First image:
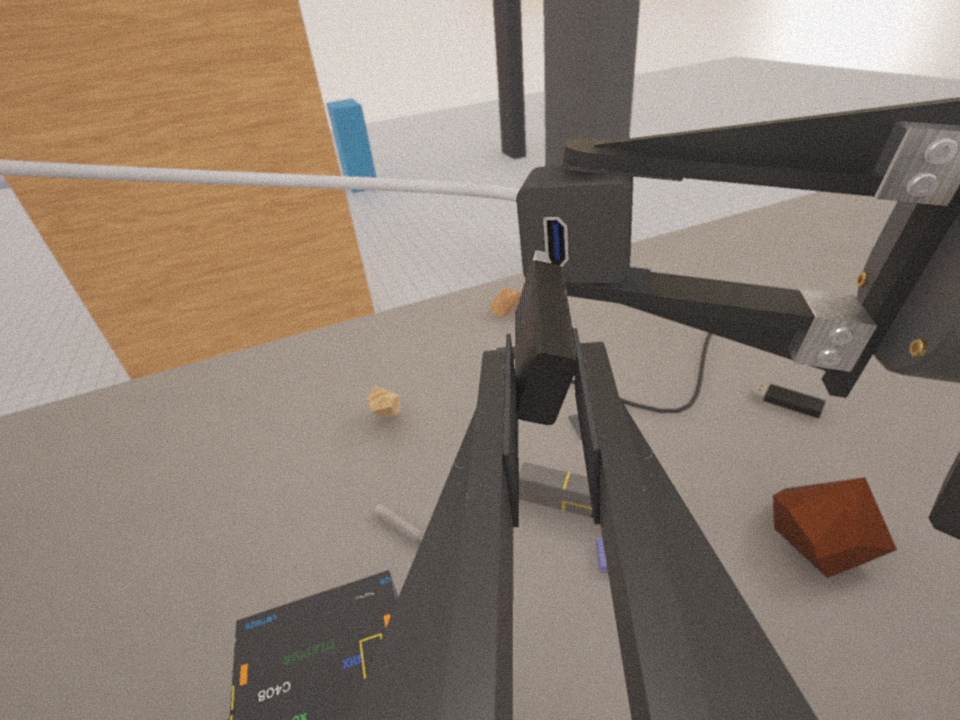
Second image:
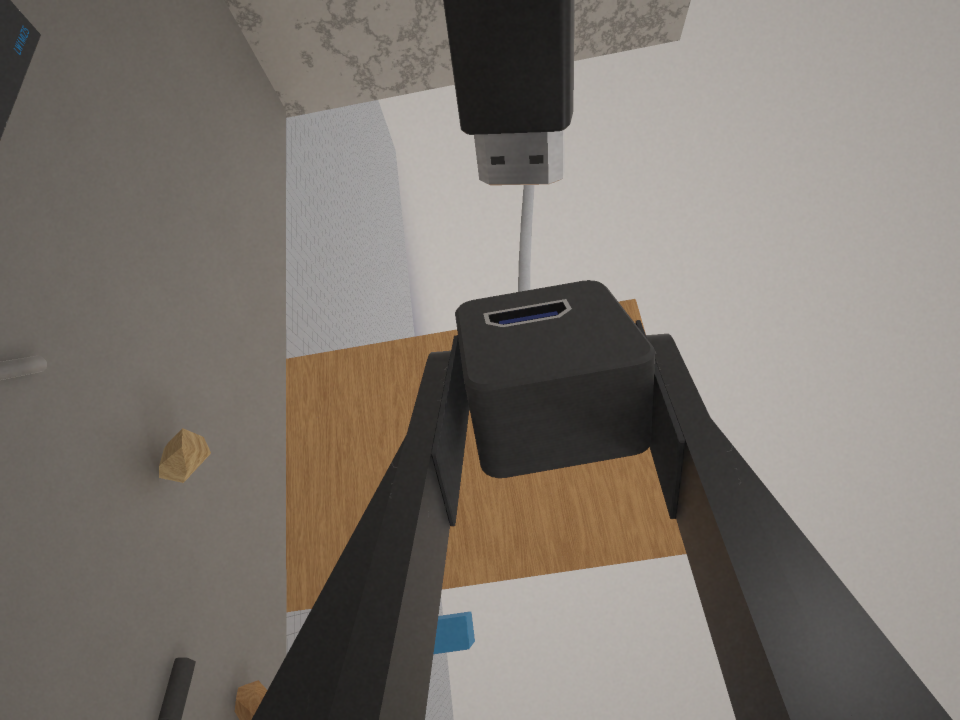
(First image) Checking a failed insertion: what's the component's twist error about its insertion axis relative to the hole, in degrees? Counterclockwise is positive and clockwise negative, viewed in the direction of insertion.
-19.6°

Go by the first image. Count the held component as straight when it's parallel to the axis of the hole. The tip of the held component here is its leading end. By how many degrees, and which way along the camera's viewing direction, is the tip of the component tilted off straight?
4.5° away from the camera

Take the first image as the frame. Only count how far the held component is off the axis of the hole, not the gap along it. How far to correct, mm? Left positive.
-2.0 mm

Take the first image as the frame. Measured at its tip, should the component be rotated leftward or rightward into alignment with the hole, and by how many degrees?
Rightward, 10.7°

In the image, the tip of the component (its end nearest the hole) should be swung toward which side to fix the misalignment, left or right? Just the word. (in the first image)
right

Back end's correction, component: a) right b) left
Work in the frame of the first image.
b

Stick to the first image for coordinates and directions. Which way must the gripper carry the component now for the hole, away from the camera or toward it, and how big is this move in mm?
Away from the camera, 0.6 mm.
